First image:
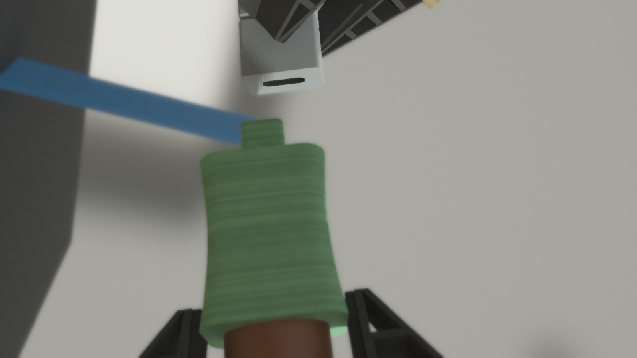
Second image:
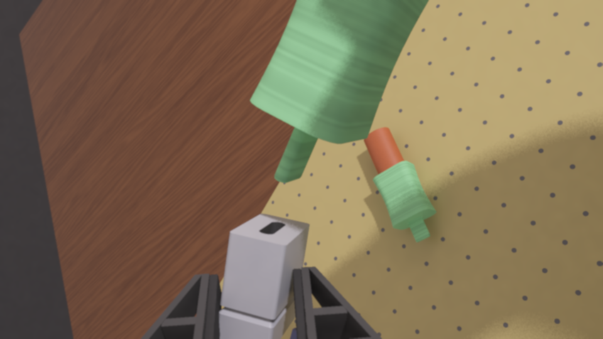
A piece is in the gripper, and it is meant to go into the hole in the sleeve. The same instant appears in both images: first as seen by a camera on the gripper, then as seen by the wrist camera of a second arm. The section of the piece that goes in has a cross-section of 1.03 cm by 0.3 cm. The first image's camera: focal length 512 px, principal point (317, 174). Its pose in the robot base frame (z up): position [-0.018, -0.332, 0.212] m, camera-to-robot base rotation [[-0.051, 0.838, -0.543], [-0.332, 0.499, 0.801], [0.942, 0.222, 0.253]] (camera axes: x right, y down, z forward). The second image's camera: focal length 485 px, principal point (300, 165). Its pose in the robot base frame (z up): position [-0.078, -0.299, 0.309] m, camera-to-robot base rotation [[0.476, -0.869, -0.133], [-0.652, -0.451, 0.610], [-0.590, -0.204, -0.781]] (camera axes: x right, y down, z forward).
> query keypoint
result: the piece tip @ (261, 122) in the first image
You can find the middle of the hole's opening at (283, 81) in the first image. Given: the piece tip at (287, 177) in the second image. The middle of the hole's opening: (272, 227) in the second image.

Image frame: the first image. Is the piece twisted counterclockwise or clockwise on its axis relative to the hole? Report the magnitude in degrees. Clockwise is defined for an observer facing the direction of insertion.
8 deg clockwise

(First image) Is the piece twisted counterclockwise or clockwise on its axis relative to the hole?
Clockwise

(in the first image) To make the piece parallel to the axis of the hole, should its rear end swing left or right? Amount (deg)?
1 deg left

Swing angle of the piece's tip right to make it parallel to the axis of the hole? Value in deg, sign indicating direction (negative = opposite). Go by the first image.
1

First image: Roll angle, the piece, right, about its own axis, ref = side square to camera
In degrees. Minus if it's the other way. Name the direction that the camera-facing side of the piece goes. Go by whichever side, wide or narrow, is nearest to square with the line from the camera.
-3

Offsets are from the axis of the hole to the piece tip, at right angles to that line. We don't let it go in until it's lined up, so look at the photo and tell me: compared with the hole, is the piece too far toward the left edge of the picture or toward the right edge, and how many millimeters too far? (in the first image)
Toward the left edge, 6 mm

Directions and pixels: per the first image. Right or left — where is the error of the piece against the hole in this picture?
Left

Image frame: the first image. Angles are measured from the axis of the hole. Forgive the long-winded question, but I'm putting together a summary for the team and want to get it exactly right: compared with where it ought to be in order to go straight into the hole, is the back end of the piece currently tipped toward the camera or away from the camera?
Toward

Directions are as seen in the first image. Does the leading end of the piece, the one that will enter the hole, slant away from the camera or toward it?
away

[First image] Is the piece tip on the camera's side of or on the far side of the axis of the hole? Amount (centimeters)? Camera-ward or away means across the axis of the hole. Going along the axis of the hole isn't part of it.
0.1 cm to the far side

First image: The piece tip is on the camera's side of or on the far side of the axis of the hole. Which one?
Far side

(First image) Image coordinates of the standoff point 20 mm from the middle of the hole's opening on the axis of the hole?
(288, 159)

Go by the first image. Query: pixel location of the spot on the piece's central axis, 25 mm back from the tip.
(268, 215)

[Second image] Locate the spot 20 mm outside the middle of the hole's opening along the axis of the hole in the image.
(286, 132)

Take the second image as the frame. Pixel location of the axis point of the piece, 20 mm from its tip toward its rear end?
(324, 92)

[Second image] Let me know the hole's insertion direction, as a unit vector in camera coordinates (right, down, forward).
[-0.15, 0.98, 0.14]

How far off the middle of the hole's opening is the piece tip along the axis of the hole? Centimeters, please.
1.0 cm

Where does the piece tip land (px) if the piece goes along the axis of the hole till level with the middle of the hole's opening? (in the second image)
(281, 221)

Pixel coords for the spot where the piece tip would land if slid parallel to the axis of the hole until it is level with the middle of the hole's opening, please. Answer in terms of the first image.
(259, 85)

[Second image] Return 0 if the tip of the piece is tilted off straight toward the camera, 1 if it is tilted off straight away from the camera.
1

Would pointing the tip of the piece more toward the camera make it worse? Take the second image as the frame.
No
